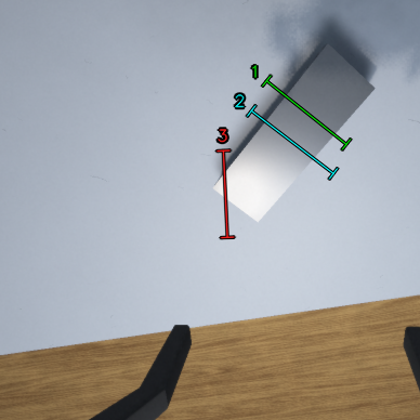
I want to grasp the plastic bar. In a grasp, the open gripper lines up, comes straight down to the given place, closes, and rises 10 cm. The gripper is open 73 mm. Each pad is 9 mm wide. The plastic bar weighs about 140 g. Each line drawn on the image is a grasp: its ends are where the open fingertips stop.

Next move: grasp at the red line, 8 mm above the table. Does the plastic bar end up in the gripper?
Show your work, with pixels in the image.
Open fingertips: [227, 237] and [223, 150]
Way in: clear.
The fingers overlap it by 21 mm from their tips.
They only catch its edge, so the first finger pushes it aside.
Answer: No.
